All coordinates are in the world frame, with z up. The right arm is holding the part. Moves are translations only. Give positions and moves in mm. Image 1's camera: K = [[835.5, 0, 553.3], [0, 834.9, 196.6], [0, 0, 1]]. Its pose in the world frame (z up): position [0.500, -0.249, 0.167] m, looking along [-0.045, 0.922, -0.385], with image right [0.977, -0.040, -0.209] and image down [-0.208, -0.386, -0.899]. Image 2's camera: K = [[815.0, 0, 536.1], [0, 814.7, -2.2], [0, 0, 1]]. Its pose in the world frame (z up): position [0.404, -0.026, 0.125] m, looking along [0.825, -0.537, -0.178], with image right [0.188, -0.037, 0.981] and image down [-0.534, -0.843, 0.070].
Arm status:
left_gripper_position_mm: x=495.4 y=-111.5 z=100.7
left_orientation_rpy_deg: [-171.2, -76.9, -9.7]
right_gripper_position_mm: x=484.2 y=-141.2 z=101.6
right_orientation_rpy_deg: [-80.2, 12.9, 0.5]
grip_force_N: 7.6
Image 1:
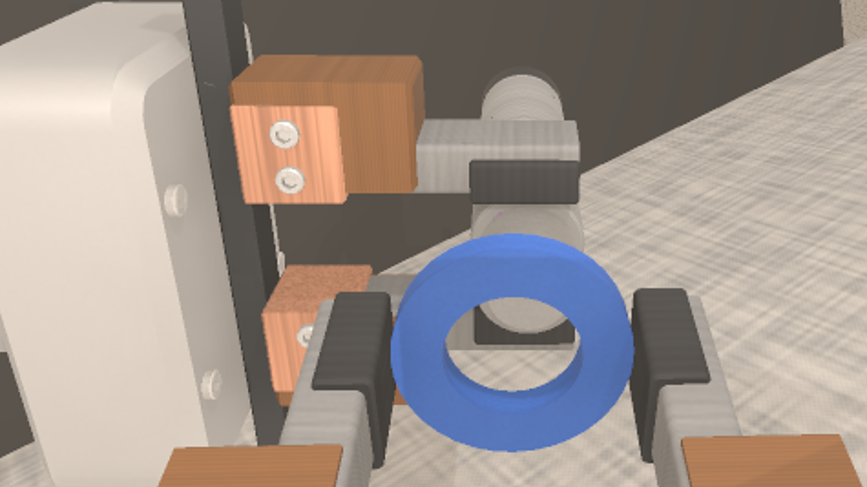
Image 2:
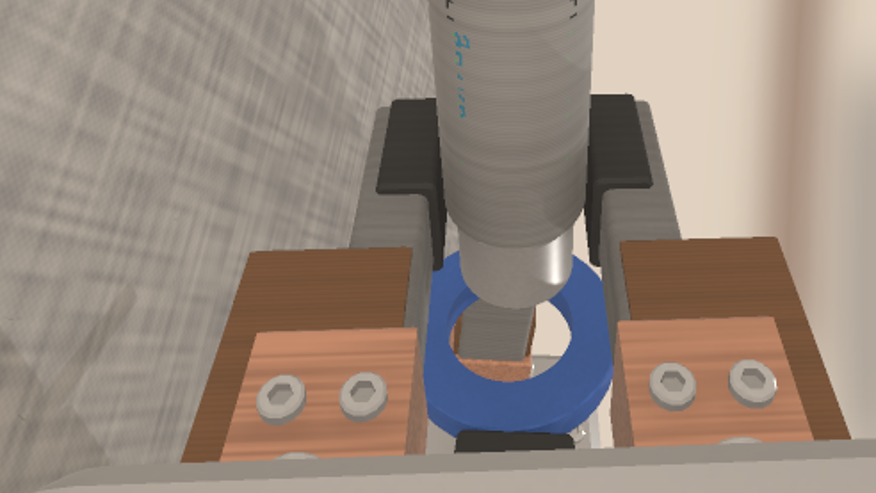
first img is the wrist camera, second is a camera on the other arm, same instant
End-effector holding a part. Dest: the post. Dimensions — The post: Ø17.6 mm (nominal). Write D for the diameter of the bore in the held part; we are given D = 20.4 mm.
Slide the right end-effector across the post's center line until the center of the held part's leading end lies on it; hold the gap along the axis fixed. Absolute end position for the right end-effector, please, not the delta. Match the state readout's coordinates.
x=487.1 y=-141.2 z=102.2
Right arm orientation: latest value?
[-80.2, 12.9, 0.5]
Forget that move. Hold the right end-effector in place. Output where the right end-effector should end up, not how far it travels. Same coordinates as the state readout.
x=484.2 y=-141.2 z=101.6
